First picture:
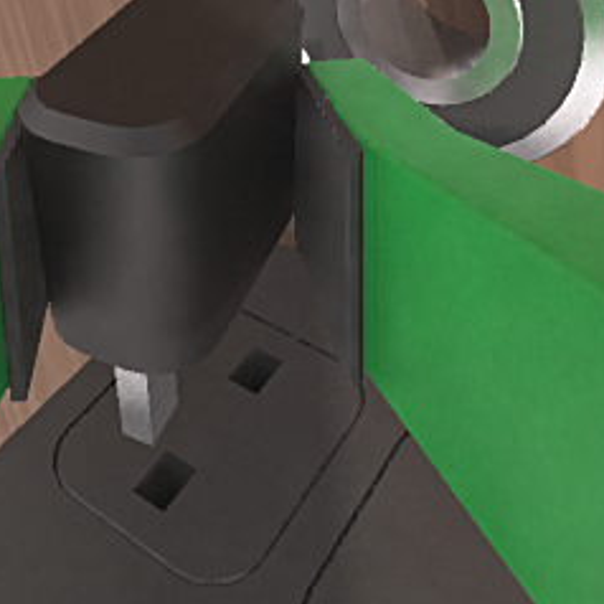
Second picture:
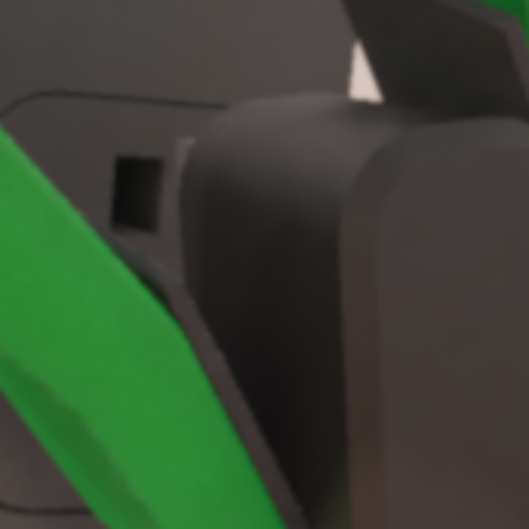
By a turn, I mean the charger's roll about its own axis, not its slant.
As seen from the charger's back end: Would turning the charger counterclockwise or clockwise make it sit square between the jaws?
Counterclockwise
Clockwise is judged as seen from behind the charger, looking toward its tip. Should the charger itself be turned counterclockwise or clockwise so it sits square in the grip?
Counterclockwise
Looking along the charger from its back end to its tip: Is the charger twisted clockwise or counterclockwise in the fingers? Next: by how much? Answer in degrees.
Clockwise, 29°
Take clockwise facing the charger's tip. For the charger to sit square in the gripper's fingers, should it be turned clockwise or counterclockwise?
Clockwise
